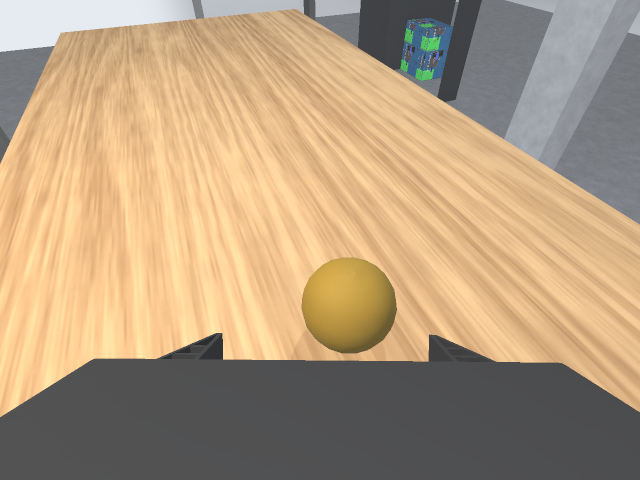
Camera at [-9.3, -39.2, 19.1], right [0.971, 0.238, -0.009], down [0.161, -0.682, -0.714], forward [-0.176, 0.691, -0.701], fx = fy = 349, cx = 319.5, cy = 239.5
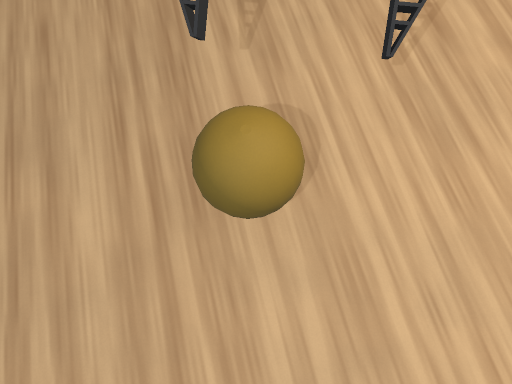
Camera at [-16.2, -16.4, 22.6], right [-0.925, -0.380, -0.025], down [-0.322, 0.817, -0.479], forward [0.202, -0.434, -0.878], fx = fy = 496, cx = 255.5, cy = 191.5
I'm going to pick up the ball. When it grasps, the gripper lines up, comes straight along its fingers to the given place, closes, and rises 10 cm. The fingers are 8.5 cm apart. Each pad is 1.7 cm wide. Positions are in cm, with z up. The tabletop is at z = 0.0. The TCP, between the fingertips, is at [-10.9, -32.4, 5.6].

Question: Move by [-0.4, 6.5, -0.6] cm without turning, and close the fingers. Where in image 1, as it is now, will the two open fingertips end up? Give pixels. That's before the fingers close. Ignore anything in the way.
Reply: [268, 251] and [421, 251]

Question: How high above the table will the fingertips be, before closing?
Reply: 5.1 cm

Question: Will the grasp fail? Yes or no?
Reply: Yes
